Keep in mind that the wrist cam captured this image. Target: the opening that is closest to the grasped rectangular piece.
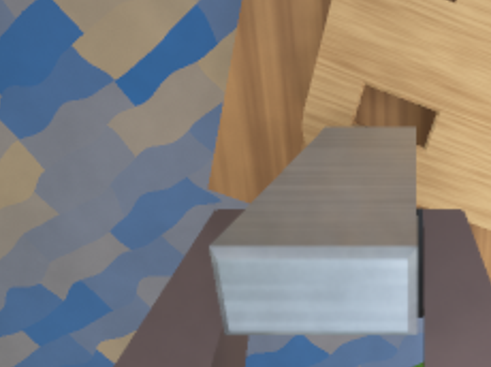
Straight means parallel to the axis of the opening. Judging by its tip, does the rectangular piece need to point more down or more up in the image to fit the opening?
up
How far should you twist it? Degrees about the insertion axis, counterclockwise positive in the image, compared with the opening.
-19.8
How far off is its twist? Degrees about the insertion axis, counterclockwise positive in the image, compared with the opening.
+19.8
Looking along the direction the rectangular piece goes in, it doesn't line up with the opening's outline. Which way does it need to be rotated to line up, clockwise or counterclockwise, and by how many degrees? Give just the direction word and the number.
clockwise 19.8
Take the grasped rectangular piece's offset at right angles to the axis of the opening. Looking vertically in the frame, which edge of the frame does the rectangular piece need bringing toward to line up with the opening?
The top edge
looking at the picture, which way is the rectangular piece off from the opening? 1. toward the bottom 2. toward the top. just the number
1
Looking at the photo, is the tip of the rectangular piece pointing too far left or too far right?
It's pointing too far left.
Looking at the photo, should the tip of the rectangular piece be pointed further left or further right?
It should be pointed further right.
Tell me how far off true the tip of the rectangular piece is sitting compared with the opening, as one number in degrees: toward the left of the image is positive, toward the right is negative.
2.2°
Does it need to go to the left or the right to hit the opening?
right
